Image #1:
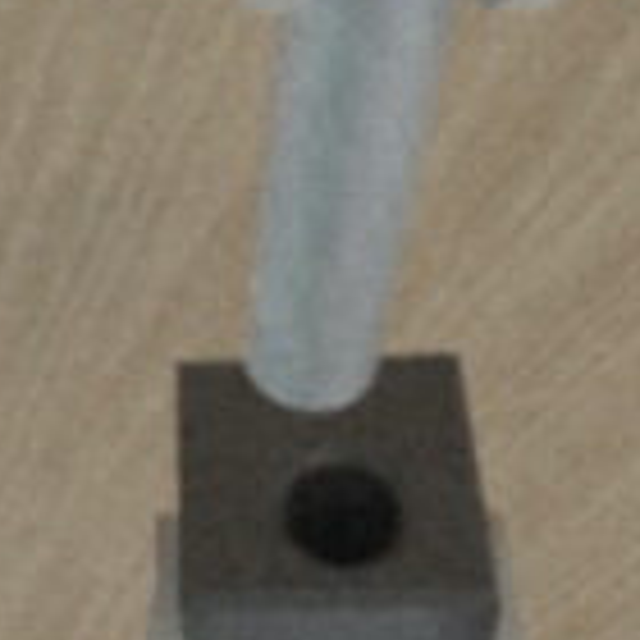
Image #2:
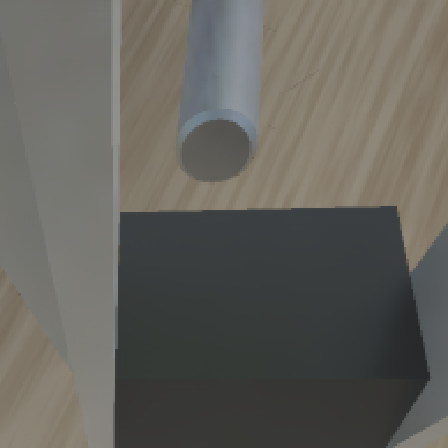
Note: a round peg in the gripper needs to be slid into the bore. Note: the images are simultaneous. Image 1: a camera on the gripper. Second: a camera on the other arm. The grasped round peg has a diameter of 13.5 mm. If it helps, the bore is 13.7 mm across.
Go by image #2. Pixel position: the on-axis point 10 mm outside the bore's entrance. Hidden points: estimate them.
(245, 221)

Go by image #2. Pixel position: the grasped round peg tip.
(215, 151)

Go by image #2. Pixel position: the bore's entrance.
(248, 270)

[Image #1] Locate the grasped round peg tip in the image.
(308, 361)

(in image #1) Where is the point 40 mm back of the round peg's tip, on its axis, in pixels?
(354, 80)

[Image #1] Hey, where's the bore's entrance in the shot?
(341, 507)

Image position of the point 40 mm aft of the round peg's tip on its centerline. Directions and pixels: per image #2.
(227, 6)

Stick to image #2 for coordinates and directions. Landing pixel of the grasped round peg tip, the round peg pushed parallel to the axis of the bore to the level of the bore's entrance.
(221, 278)

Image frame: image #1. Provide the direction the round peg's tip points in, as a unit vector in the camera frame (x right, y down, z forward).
[0.07, 0.65, 0.76]

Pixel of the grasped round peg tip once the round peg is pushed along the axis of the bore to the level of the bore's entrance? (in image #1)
(307, 497)

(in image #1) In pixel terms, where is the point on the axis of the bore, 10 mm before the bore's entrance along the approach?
(342, 462)

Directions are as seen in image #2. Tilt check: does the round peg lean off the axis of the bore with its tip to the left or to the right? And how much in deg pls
left, 5°
